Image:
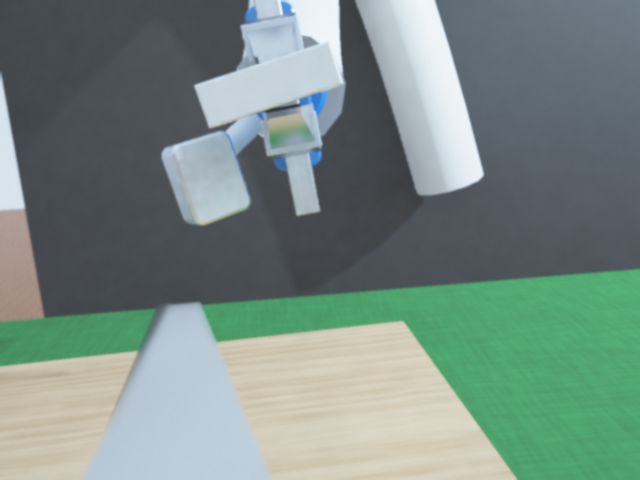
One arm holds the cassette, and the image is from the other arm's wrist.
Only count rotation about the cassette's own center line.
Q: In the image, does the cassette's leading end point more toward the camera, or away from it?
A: Toward
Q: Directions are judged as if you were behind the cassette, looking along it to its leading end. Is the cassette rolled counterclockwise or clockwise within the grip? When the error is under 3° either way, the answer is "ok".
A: Clockwise
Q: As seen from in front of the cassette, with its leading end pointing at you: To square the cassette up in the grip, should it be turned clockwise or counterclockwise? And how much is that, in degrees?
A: 7° clockwise
